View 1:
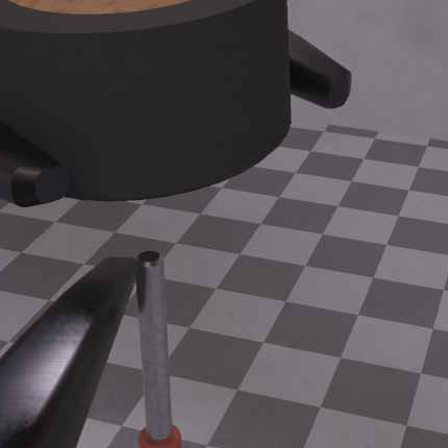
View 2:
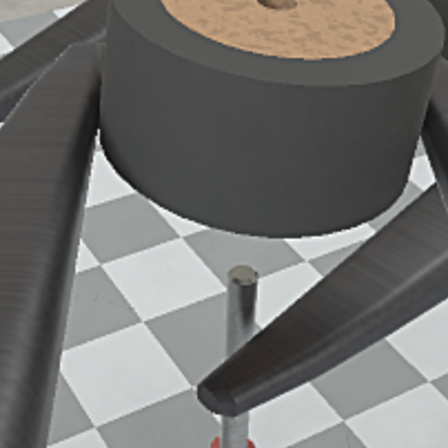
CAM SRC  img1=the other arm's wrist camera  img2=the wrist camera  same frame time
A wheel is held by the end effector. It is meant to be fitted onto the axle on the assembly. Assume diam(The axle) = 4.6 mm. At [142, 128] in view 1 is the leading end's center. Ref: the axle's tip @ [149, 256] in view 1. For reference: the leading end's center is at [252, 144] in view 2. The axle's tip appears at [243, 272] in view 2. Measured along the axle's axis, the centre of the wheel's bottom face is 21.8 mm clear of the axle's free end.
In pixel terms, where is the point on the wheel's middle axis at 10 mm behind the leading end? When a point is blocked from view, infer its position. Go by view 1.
[132, 61]

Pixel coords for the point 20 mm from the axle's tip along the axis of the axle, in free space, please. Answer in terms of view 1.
[142, 137]

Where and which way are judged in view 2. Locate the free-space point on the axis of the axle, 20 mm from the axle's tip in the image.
[249, 158]

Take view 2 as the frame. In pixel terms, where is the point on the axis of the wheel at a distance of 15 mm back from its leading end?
[268, 48]

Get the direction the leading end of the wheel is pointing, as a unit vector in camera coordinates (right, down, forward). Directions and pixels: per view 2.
[-0.11, 0.87, 0.48]

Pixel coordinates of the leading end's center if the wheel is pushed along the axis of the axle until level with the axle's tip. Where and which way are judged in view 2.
[245, 268]

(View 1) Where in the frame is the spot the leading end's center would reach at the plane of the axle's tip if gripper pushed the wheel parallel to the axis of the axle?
[150, 259]

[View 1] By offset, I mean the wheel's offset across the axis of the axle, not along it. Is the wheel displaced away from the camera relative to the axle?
No

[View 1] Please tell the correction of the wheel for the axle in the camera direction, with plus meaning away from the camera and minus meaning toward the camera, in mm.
+1 mm

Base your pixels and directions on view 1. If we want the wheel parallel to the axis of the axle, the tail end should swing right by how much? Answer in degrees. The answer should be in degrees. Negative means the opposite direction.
+4

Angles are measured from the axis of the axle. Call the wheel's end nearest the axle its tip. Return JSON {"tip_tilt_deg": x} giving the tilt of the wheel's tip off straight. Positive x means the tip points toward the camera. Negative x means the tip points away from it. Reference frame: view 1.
{"tip_tilt_deg": -3}

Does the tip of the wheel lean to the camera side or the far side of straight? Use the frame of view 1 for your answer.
It leans to the far side, by 3°.

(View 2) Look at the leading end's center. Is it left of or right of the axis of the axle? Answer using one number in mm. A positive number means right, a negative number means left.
0

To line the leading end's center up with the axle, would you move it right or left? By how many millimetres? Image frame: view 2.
0 mm
